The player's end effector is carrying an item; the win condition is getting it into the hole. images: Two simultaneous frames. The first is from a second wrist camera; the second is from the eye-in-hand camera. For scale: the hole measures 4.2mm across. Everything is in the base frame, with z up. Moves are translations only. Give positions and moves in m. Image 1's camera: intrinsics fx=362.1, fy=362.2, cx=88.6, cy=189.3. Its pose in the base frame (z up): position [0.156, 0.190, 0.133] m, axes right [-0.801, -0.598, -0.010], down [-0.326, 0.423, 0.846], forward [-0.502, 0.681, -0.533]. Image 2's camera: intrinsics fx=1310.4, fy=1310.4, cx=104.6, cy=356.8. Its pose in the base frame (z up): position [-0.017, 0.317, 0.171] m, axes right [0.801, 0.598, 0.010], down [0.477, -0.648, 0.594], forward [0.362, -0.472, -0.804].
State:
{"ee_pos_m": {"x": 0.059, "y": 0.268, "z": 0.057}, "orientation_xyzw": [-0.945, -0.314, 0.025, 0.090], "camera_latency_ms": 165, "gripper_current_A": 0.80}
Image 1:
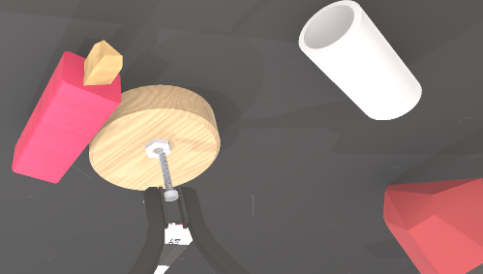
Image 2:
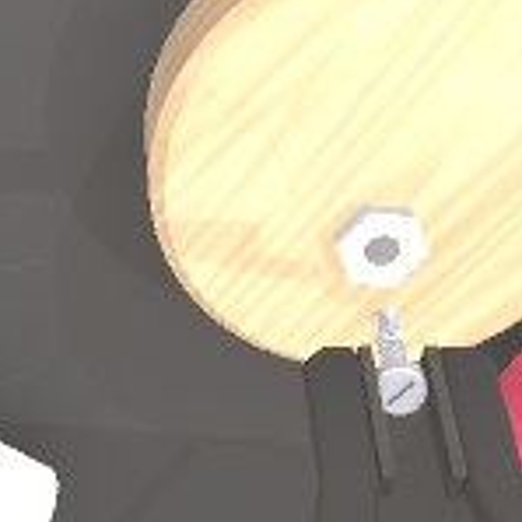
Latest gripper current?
0.80 A
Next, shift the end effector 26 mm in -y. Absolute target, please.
{"x": 0.059, "y": 0.242, "z": 0.057}
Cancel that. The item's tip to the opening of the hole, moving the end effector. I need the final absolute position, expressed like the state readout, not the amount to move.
{"x": 0.056, "y": 0.272, "z": 0.051}
